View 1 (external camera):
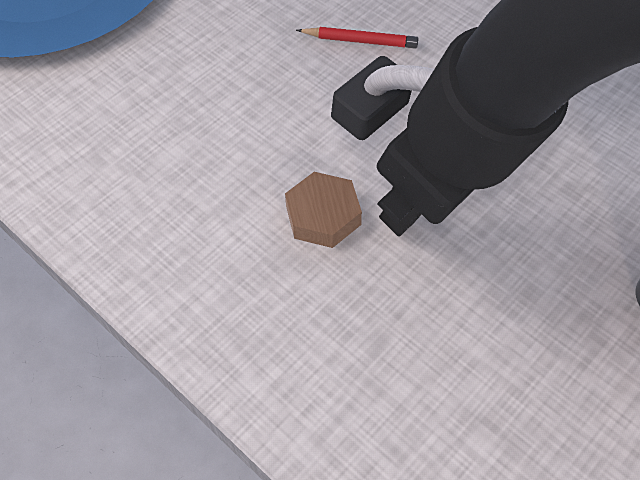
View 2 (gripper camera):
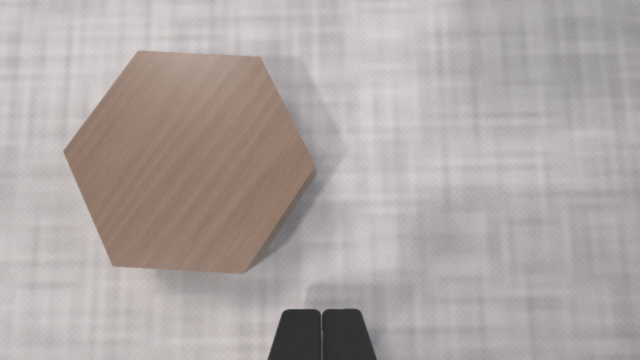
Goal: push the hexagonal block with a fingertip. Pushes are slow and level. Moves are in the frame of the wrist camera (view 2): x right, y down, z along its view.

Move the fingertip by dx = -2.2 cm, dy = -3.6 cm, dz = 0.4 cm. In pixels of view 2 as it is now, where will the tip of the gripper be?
[232, 194]

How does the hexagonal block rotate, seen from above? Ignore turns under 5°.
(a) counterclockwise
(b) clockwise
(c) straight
c
